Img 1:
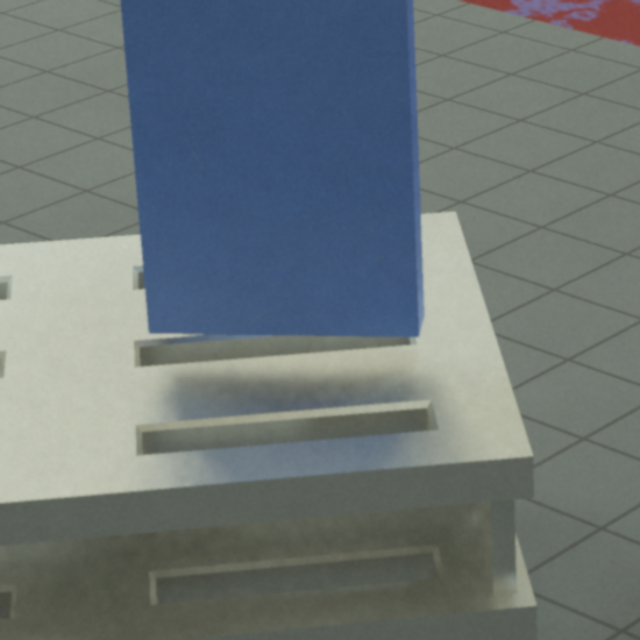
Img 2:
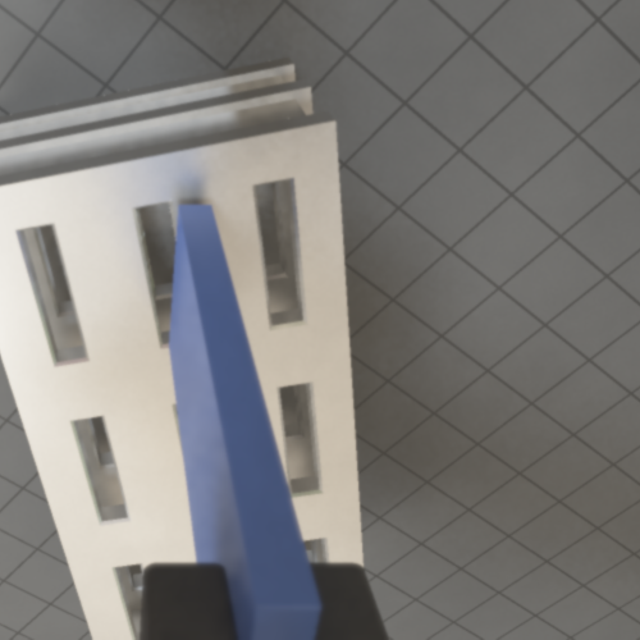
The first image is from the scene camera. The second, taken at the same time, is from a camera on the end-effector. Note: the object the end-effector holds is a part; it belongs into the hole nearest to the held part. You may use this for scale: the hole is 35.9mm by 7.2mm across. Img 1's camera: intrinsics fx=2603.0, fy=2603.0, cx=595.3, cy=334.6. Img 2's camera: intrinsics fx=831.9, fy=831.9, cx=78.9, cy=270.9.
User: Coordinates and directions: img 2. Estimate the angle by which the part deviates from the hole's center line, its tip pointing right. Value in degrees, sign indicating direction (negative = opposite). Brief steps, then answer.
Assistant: Tip at (189, 279)
50 mm back along its center line: (218, 436)
If it were straight, that would be at (221, 437)
The difference has a component of 3.1 px left
At about 6.2 px/mm, that's 3.1 / 6.2 = 0.5 mm
Its back end leans asin(0.5 / 50) = 1° that way, so its tip points right
Final answer: 1

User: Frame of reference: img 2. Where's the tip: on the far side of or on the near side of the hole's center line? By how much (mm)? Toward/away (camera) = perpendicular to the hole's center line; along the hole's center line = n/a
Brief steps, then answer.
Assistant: Img 2: tip at (189, 279), hole at (166, 278)
Img 1: tip at (287, 325), hole at (275, 342)
Let g be the gap along the axis, d the offset away from img 2's camera, and s the offset to the right in img 2
s ≈ 4.9 mm
In img 2 it looks 0.9 mm out along the axis: 0.52 g + 0.85 d - 0.02 s = 0.9
In img 1 it looks 2.1 mm out along the axis: 0.91 g - 0.01 d - 0.42 s = 2.1
Solving: g = 4.6 mm, d = -1.6 mm
Final answer: 1.6 mm to the near side

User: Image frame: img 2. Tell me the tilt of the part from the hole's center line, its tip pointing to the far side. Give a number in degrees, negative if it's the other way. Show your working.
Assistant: Tip at (189, 279)
50 mm back along its center line: (218, 436)
If it were straight, that would be at (221, 437)
The difference has a component of 1.5 px to the near side
At about 4.64 px/mm, that's 1.5 / 4.64 = 0.3 mm
Its back end leans asin(0.3 / 50) = 0° that way
Final answer: 0

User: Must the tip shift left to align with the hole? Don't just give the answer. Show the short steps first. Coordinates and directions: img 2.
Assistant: Tip at (189, 279), hole at (166, 278)
Gap along the axis ≈ 4.6 mm
Pushed straight in, it lands at (186, 268)
Its miss has a component of 22.3 px right
Scale that way ≈ 4.57 px/mm
Offset = 22.3 / 4.57 = 4.9 mm
Final answer: yes

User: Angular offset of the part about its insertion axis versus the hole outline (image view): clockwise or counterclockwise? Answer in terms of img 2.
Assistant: clockwise

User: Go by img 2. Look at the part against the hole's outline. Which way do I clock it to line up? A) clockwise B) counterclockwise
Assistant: B
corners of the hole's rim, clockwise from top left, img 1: (139, 342), (406, 320), (411, 342), (139, 364)
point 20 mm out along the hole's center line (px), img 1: (265, 203)
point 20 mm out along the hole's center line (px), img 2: (174, 330)
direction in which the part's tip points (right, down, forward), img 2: [0.02, -0.50, 0.86]
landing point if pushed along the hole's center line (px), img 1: (289, 356)

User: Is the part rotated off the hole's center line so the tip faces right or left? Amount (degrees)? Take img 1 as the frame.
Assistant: 0°
